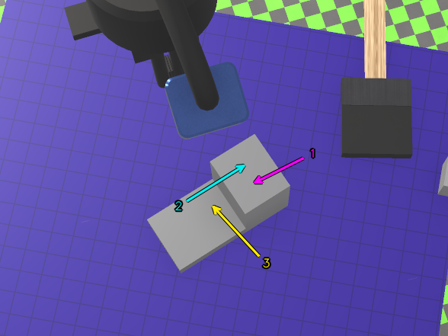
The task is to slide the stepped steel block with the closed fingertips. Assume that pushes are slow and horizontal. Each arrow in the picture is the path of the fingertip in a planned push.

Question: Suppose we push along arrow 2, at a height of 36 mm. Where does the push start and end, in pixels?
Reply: From (187, 200) to (243, 165)

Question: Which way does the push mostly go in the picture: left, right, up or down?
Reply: right

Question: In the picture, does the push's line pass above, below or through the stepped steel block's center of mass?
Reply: Above it

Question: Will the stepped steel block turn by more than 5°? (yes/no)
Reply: yes
